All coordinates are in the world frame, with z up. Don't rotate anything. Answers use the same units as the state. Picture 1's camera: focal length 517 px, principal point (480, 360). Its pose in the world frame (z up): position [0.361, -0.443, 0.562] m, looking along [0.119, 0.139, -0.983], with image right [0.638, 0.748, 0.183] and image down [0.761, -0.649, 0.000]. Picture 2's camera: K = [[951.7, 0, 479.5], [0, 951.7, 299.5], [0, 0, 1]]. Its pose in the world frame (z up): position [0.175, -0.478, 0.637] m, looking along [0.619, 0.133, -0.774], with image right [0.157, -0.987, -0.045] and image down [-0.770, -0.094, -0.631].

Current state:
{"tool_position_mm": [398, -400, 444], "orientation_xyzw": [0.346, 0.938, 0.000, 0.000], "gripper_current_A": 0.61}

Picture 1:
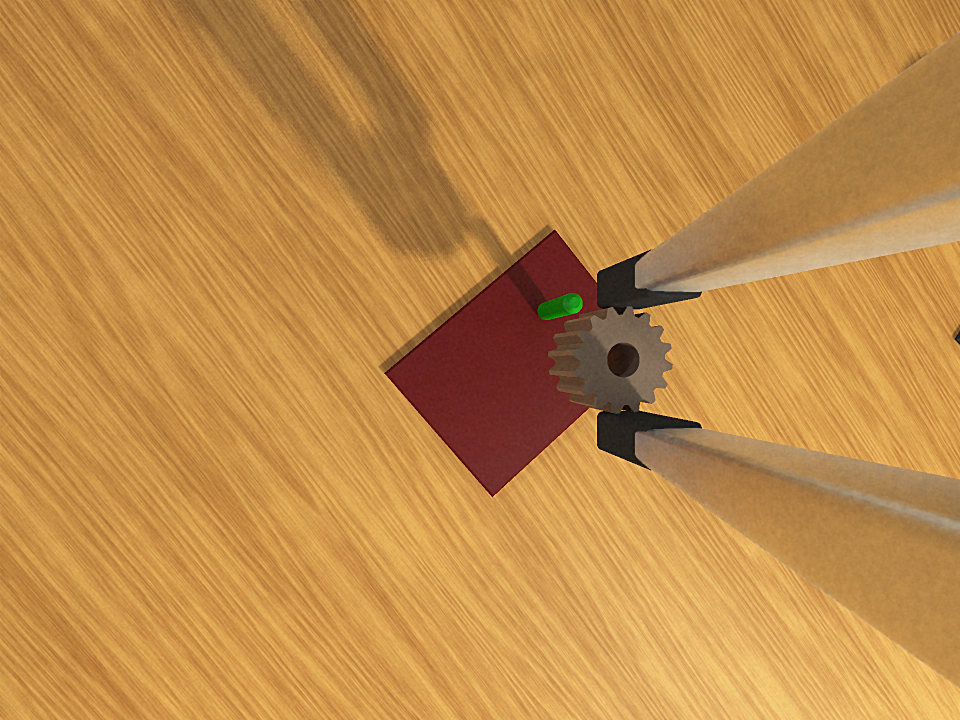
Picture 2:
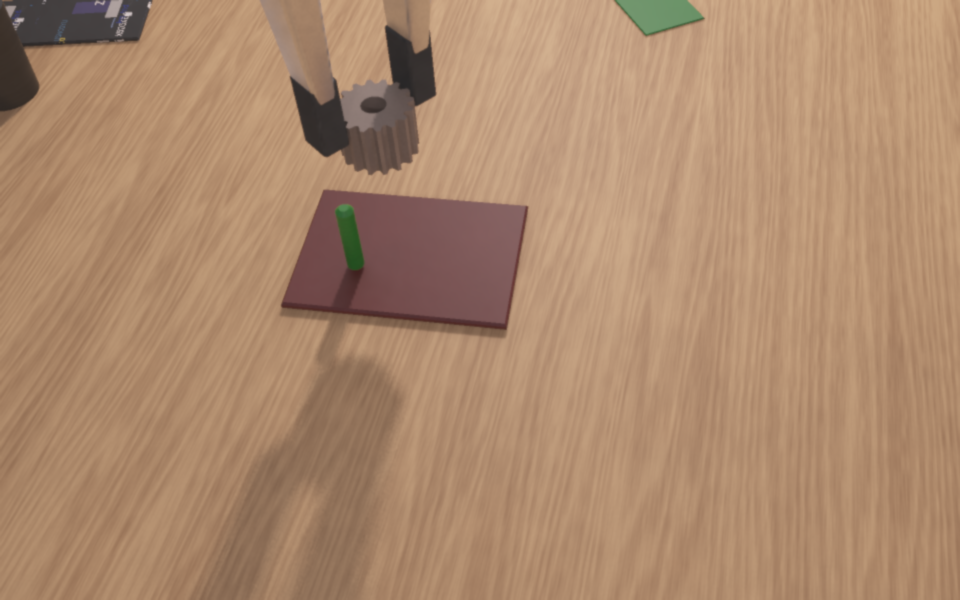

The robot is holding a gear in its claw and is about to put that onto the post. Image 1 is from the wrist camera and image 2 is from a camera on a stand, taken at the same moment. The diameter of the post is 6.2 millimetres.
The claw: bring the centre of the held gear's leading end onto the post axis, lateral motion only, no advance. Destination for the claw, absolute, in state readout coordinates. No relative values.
[386, -388, 444]
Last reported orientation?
[0.346, 0.938, 0.000, 0.000]
